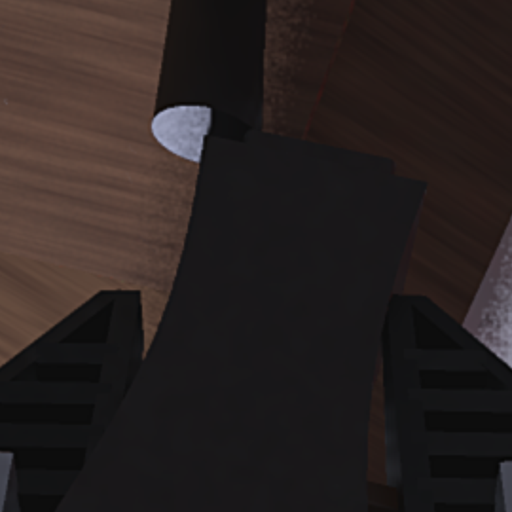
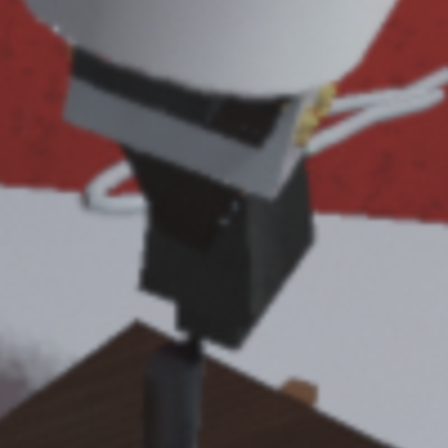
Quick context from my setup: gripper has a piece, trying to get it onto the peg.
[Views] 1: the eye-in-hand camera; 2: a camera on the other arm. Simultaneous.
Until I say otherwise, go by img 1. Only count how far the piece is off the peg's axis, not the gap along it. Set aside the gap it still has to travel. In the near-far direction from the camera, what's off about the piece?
It's too far from the camera.

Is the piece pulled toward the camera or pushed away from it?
pushed

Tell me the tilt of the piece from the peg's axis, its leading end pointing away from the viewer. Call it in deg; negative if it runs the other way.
2

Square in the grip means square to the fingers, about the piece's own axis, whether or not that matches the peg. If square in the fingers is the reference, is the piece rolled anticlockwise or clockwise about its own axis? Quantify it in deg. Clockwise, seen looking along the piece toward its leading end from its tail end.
clockwise, 8°

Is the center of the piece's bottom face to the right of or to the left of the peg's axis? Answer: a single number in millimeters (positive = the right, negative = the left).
11.9

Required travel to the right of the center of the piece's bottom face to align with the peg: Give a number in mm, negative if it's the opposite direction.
-11.9

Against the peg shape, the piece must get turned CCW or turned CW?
CW

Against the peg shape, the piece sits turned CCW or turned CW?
CCW

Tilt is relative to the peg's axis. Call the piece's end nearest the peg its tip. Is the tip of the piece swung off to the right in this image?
Yes.

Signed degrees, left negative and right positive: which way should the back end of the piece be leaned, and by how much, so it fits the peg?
+9°
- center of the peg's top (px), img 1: (206, 136)
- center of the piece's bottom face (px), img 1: (313, 186)
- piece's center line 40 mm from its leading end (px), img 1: (248, 435)
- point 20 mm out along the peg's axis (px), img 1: (196, 247)
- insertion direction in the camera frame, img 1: [0.03, -0.48, 0.88]
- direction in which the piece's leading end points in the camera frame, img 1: [0.18, -0.44, 0.88]
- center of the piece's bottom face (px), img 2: (229, 310)
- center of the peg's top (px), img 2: (175, 357)
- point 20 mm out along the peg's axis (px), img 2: (182, 251)
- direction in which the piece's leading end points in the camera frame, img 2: [0.03, 0.76, 0.65]
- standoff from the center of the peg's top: 2.6 mm
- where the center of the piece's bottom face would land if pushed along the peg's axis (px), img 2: (227, 323)
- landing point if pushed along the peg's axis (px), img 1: (313, 172)

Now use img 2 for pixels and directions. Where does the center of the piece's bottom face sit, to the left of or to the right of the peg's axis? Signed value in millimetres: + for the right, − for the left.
7.8

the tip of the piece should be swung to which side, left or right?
left

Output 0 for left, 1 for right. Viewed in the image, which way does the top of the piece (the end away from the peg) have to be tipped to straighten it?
1
